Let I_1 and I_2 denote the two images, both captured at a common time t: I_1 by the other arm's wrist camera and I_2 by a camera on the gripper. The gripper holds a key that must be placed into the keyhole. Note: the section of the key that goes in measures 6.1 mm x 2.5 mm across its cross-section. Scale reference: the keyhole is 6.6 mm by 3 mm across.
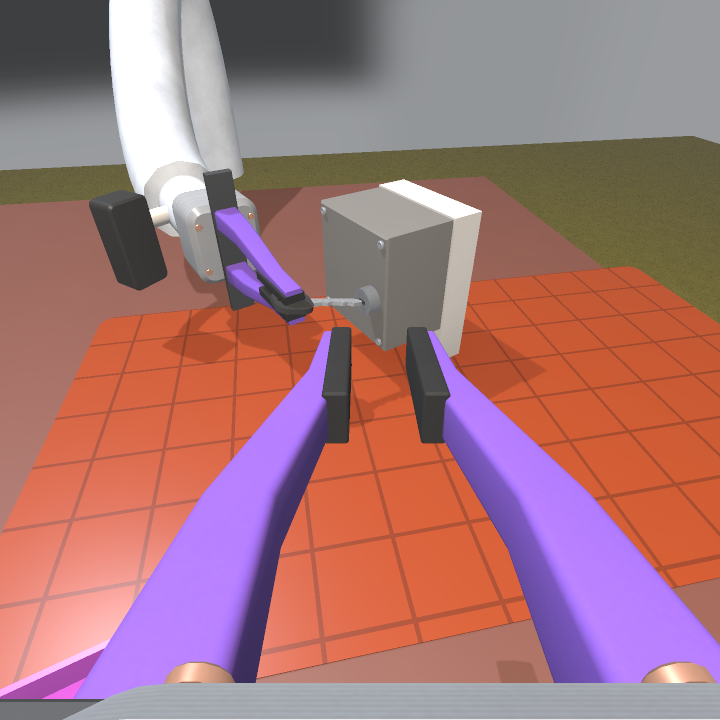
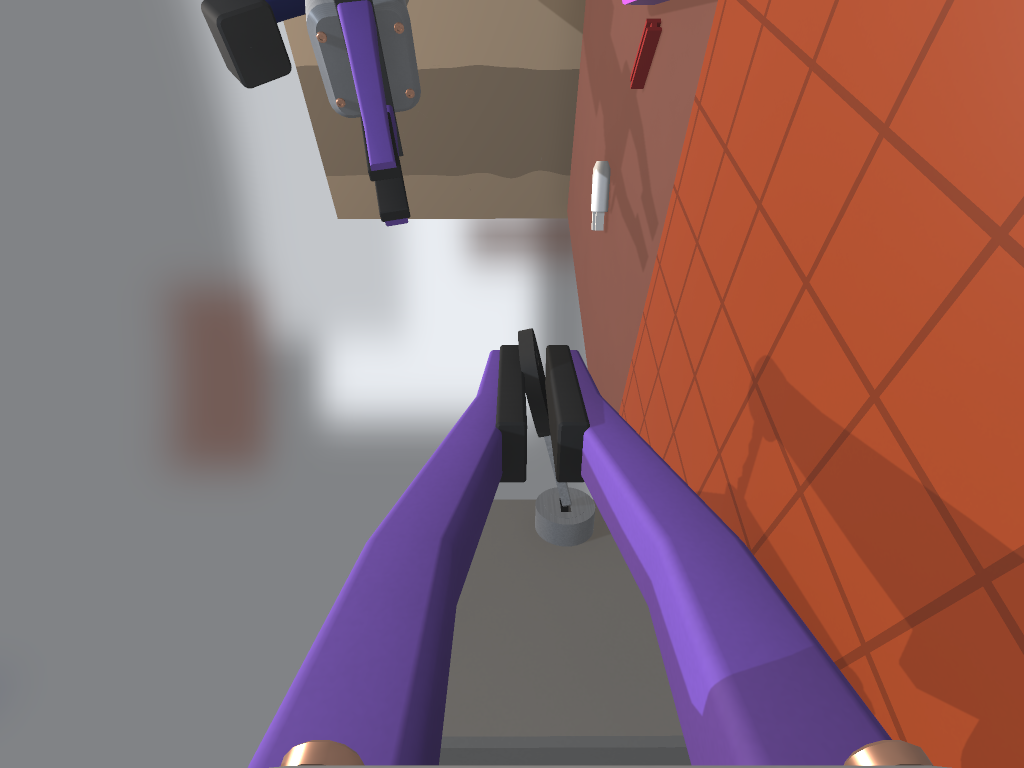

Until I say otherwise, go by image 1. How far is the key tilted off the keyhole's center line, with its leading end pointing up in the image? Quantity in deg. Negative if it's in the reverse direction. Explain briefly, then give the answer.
Leading end at (361, 302)
50 mm back along its center line: (284, 302)
If it were straight, that would be at (290, 327)
The difference has a component of 25.6 px up in the image
At about 1.72 px/mm, that's 25.6 / 1.72 = 14.9 mm
Its rear end leans asin(14.9 / 50) = 17° that way, so its leading end points down in the image
So: -17
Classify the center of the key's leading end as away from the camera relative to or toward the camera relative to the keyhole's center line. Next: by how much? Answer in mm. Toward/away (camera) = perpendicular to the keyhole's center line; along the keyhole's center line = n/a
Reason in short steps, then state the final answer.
Image 1: leading end at (361, 302), keyhole at (362, 301)
Image 2: leading end at (567, 503), keyhole at (565, 504)
Let g be the gap along the axis, d the offset away from image 1's camera, and s the offset downward in image 1
s ≈ 0.3 mm
In image 1 it looks 0.8 mm out along the axis: 0.88 g + 0.48 d = 0.8
In image 2 it looks 0.4 mm out along the axis: 0.79 g - 0.45 d + 0.42 s = 0.4
Solving: g = 0.6 mm, d = 0.5 mm
So: away, 0.5 mm
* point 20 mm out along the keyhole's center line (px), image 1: (335, 311)
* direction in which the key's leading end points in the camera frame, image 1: [0.90, -0.05, 0.43]
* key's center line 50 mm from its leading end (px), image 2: (532, 366)
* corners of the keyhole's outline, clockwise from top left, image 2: (559, 497), (569, 497), (571, 512), (561, 512)
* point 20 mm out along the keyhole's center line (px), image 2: (568, 446)
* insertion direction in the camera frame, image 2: [0.00, 0.90, 0.43]
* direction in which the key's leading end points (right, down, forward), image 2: [0.23, 0.78, 0.58]
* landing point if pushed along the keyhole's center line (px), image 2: (567, 505)
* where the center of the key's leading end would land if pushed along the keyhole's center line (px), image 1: (362, 302)
